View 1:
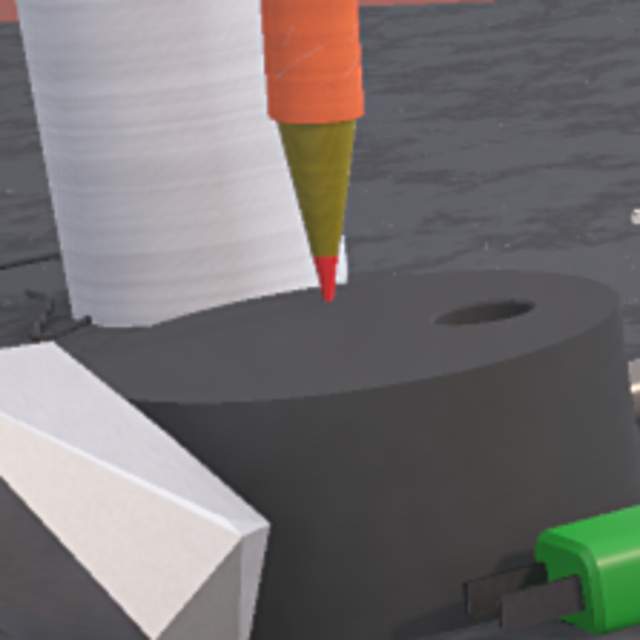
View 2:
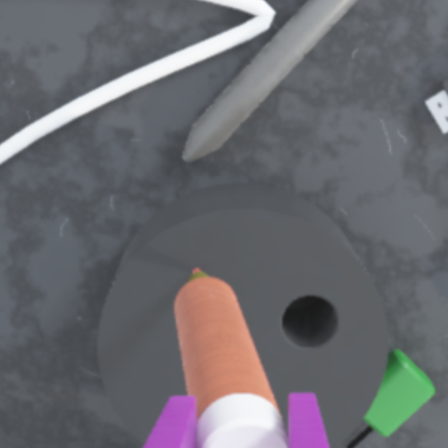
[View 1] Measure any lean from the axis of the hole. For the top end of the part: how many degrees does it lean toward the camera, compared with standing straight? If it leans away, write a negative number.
+2°
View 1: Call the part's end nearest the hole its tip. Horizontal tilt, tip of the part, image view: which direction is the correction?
Right
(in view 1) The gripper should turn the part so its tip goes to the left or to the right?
So the tip goes to the right.
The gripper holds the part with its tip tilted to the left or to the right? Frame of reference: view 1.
The tip is tilted to the left.
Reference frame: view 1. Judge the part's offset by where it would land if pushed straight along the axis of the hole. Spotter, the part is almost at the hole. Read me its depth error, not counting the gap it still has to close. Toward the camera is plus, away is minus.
-31.2 mm
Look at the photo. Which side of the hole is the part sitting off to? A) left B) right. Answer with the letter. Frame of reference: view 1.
A
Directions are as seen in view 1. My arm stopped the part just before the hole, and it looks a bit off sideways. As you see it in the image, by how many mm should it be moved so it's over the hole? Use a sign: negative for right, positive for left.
-28.4 mm
